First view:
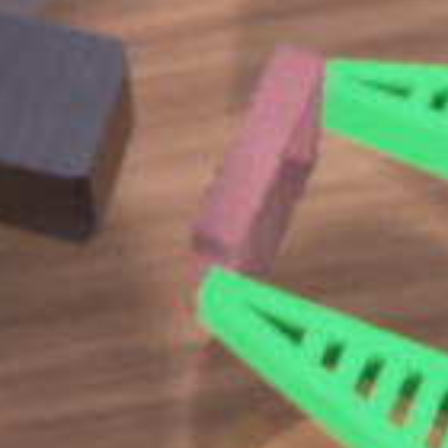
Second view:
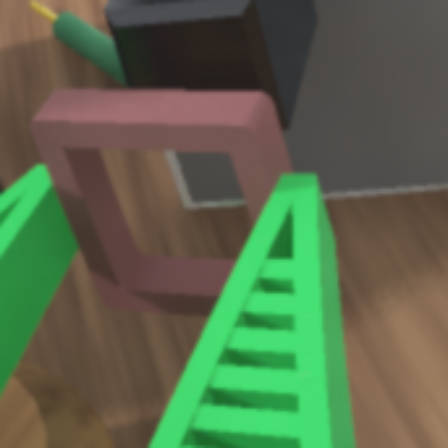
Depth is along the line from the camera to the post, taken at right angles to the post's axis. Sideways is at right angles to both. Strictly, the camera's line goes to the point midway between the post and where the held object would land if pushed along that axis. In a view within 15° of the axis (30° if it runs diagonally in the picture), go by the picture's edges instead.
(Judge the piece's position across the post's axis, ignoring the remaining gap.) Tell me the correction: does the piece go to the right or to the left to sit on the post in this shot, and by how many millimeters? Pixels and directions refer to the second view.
To the left, 3.7 millimeters
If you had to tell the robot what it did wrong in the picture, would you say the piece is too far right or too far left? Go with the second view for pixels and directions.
I'd say it's too far right.
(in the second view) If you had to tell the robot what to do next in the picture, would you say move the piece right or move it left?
I'd say move it left.
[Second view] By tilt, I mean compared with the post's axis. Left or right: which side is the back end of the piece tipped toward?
Left
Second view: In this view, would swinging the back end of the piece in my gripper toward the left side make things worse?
Yes
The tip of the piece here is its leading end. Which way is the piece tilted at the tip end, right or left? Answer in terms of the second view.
Right
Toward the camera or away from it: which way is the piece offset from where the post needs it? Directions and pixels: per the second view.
Away
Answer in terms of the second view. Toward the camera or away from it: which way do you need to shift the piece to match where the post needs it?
Toward
